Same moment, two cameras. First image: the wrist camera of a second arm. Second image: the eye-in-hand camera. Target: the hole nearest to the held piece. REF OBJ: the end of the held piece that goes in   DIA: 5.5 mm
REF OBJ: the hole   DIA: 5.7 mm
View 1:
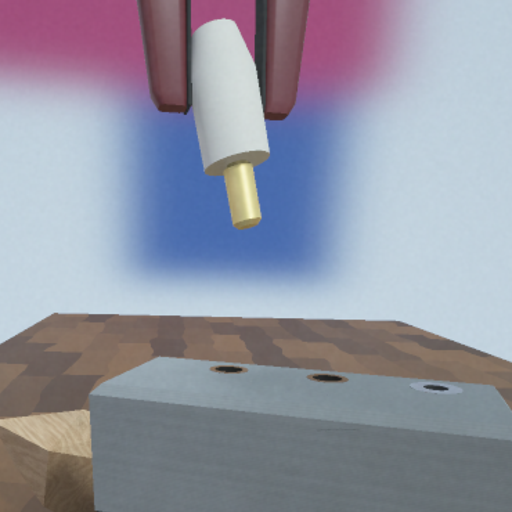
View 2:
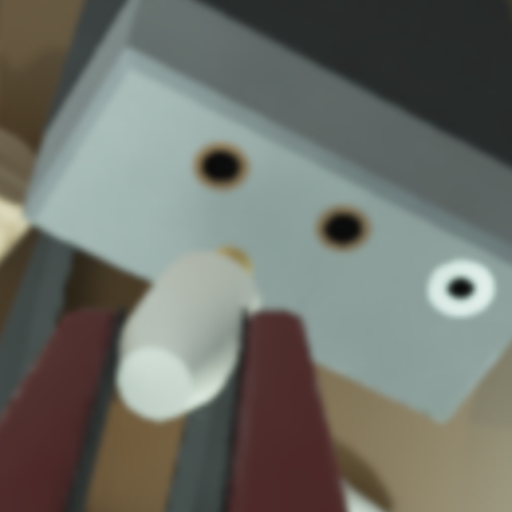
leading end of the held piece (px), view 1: (248, 226)
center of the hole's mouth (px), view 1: (229, 369)
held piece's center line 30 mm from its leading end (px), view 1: (216, 47)
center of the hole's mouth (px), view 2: (221, 166)
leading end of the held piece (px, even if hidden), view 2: (232, 264)
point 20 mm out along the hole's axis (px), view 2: (211, 249)
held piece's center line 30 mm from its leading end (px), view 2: (161, 374)
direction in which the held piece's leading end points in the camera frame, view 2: [0.19, -0.22, 0.96]
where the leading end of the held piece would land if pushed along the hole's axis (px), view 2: (242, 151)
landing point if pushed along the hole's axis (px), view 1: (240, 366)
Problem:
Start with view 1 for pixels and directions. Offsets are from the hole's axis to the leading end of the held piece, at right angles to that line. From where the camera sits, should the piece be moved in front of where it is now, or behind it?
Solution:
in front
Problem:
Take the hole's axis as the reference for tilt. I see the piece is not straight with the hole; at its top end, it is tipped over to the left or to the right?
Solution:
It is tipped to the left.
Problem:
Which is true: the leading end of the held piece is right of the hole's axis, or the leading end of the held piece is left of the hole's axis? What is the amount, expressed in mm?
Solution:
right, 2.3 mm
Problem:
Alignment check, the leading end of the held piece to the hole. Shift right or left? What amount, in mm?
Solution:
left, 2.3 mm
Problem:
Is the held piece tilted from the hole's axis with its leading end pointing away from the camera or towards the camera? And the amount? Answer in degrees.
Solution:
towards, 8°
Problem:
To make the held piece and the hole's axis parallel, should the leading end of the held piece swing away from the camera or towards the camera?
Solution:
away
